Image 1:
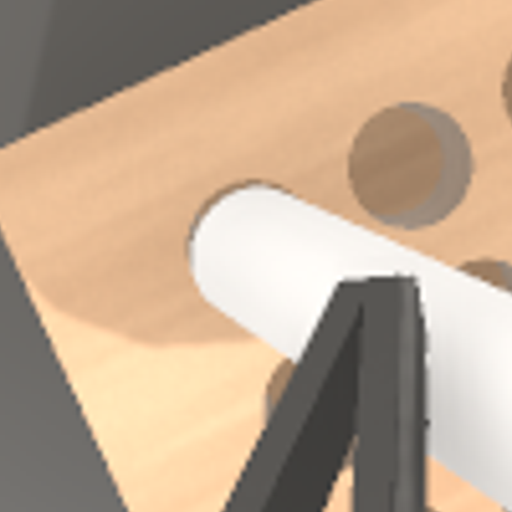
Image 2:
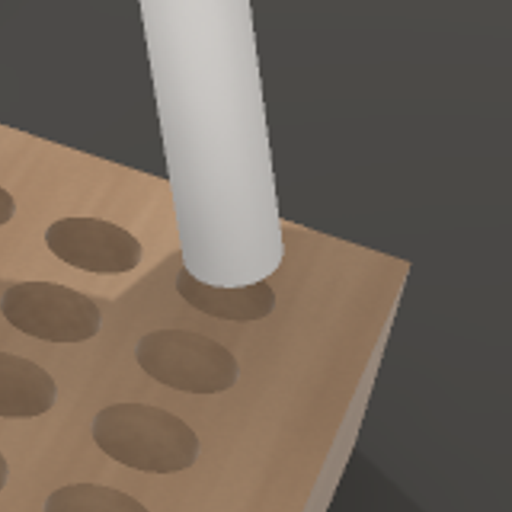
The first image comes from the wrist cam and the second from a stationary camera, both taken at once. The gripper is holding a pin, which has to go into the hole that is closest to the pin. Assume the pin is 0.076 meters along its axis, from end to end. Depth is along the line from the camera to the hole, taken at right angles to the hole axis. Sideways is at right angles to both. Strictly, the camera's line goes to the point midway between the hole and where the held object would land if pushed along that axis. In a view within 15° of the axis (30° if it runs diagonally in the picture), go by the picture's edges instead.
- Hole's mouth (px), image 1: [252, 244]
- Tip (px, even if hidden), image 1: [251, 250]
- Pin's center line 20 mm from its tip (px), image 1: [344, 302]
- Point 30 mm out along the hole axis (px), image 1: [250, 275]
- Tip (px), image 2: [233, 257]
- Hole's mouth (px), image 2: [225, 290]
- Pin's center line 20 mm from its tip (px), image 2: [212, 117]
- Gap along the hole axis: 4.4 mm
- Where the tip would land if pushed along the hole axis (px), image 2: [224, 290]
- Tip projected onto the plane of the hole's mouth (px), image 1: [251, 246]
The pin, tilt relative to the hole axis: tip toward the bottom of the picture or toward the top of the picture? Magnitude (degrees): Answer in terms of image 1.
7.0 degrees up
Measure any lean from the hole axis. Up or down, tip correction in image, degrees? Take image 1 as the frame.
Down 7.0°
